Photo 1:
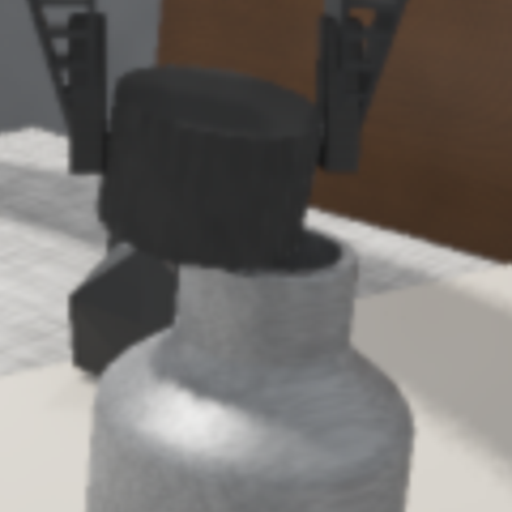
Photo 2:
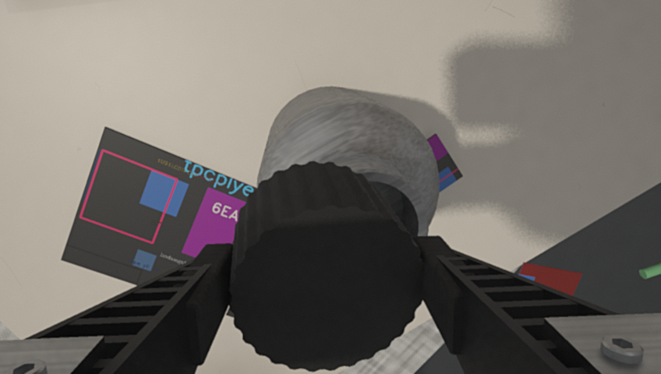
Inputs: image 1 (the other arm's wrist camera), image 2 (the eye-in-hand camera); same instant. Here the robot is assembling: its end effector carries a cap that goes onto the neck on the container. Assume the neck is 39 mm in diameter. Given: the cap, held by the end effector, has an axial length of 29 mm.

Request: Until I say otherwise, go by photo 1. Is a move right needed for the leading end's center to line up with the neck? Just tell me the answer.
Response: Yes

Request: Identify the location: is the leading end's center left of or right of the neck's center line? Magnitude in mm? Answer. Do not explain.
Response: 16 mm left

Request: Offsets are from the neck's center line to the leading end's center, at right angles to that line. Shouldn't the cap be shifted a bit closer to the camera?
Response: No

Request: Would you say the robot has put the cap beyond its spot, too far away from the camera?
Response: No

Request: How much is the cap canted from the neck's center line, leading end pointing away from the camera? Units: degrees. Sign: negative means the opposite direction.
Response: 5

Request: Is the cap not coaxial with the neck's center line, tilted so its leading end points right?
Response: No

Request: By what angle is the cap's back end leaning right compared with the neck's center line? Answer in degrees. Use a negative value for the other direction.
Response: 5
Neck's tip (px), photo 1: [271, 245]
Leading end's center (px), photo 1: [198, 222]
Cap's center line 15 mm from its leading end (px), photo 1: [210, 159]
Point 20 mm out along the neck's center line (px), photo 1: [280, 157]
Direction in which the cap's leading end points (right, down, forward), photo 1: [-0.18, 0.95, 0.26]
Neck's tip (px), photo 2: [367, 231]
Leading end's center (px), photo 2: [314, 234]
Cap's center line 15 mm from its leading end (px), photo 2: [322, 262]
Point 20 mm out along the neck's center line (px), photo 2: [381, 262]
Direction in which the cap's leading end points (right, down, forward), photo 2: [-0.17, -0.38, 0.91]
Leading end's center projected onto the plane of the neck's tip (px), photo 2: [313, 229]
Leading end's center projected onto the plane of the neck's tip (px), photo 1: [197, 239]

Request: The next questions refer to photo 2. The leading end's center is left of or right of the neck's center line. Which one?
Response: Left

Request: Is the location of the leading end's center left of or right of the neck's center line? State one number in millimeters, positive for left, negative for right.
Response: 15
